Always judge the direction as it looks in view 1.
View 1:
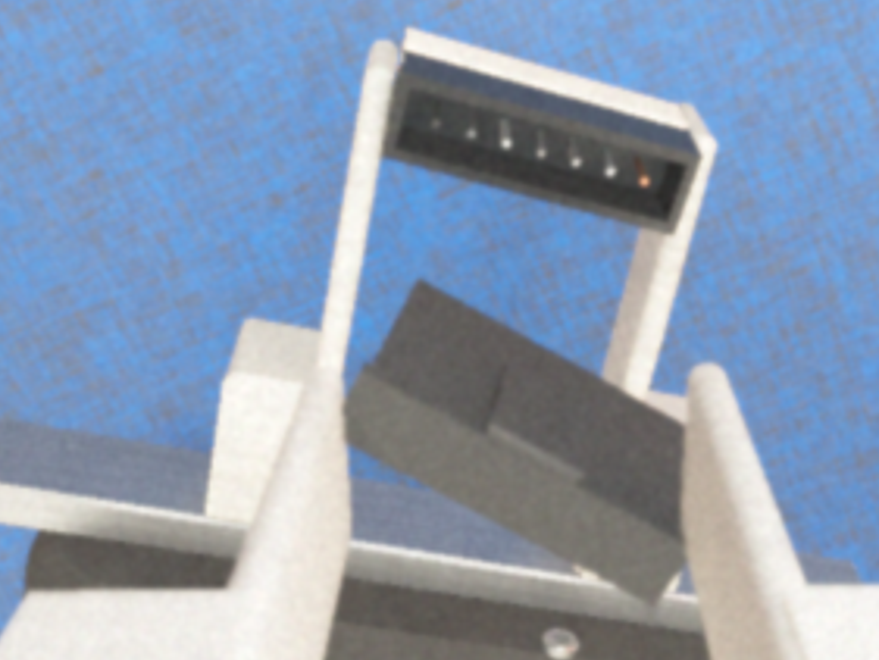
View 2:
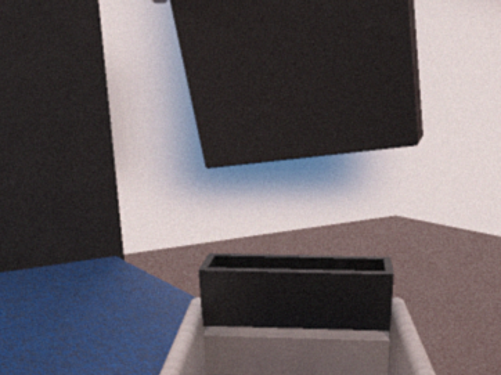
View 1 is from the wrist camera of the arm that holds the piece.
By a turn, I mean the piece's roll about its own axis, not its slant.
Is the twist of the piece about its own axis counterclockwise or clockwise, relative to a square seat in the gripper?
Clockwise

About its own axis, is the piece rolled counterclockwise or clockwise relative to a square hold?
Clockwise
